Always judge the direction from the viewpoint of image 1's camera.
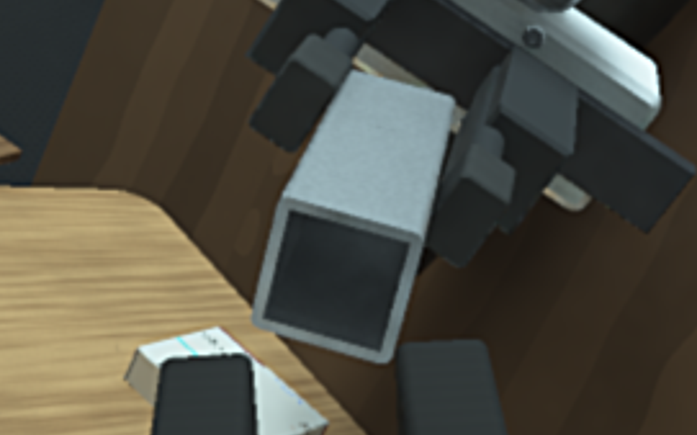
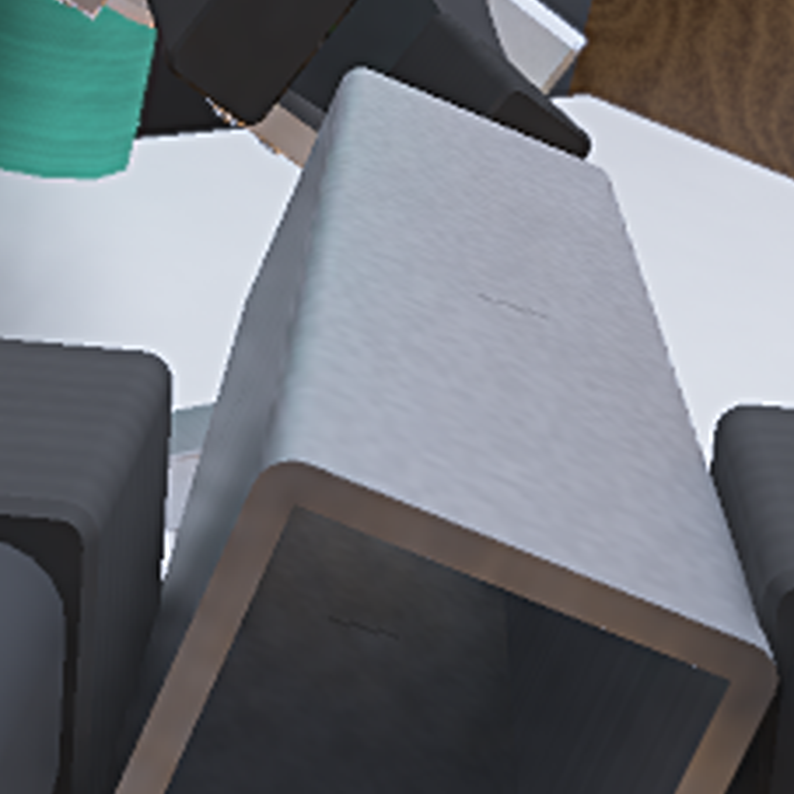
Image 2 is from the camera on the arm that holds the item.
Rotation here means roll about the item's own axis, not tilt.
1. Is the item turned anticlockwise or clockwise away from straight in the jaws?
anticlockwise

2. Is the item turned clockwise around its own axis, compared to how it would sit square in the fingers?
no
